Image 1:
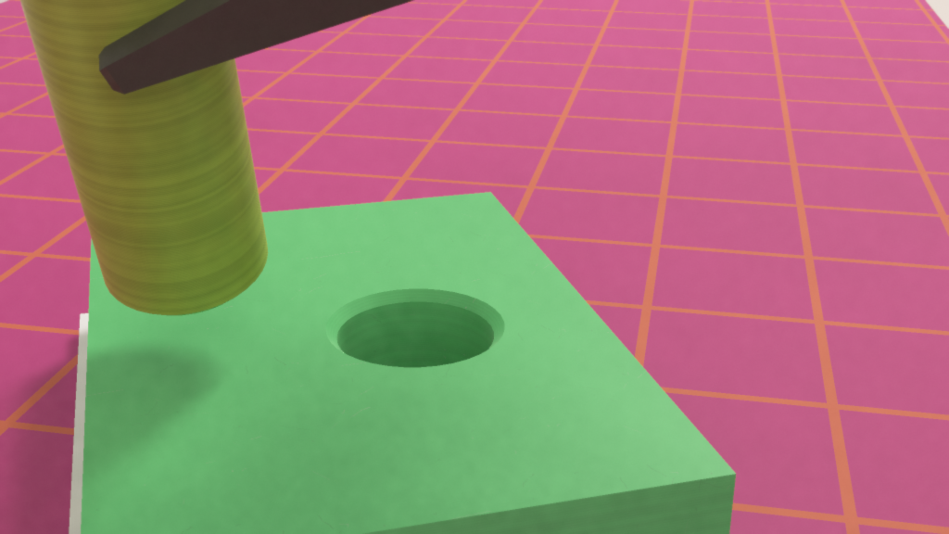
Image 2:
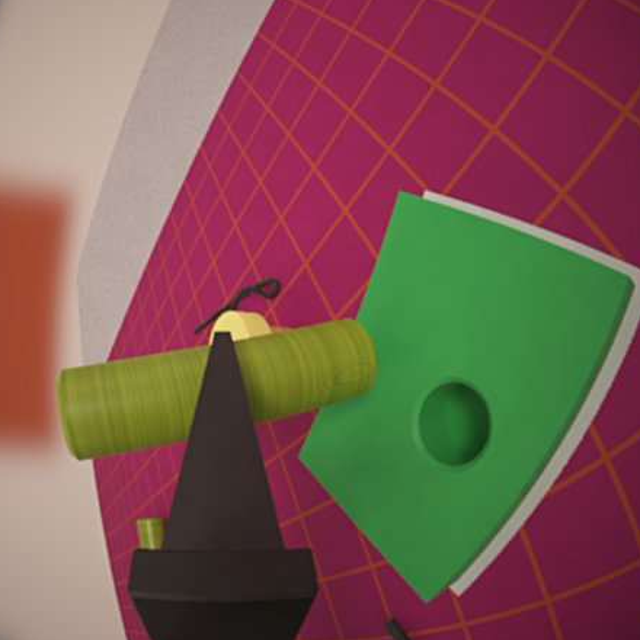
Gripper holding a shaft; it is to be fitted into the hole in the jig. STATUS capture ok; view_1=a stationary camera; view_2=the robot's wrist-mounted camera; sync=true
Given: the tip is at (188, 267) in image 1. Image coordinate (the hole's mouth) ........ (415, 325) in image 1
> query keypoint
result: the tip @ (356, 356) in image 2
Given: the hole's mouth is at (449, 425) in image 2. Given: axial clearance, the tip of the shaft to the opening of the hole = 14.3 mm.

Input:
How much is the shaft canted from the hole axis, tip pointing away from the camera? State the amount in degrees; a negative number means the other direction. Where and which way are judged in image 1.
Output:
17
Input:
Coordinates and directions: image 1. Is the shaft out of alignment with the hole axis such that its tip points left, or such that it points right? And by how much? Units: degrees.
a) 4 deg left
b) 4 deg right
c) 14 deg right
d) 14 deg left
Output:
b
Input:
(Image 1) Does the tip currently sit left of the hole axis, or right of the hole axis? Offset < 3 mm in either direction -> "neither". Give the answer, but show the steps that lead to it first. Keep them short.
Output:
Tip at (188, 267), hole at (415, 325)
Gap along the axis ≈ 14.3 mm
Pushed straight in, it lands at (195, 338)
Its miss has a component of 220.8 px left
Scale that way ≈ 5.34 px/mm
Offset = 220.8 / 5.34 = 41.3 mm
Answer: left
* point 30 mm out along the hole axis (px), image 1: (413, 176)
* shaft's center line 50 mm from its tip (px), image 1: (130, 23)
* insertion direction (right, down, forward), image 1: [-0.01, 0.92, 0.39]
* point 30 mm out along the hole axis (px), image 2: (400, 438)
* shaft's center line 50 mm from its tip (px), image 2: (231, 385)
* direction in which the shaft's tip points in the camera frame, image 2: [0.95, -0.14, 0.27]
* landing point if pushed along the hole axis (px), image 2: (380, 355)
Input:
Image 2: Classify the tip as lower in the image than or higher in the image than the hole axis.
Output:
higher
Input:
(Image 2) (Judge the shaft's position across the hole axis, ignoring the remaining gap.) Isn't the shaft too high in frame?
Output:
Yes
